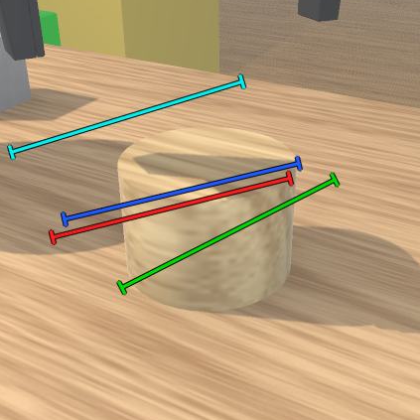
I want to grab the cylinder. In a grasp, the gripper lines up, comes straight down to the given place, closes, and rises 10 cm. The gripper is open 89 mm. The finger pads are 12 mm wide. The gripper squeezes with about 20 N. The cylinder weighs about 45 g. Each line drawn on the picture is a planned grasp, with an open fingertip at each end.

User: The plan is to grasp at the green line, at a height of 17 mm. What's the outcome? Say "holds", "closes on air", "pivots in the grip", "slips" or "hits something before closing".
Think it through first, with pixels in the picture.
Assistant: Open fingertips: (121, 287) and (334, 179)
Way in: clear.
The fingers overlap it by 18 mm from their tips.
Width at the pads: 49 mm
Once gripped, the pads press on it about 15° from head-on.
Weight: about 45 g
Center of mass: (208, 212), 13 mm horizontally from the middle of where it's gripped
The pads can hold that.
Answer: holds
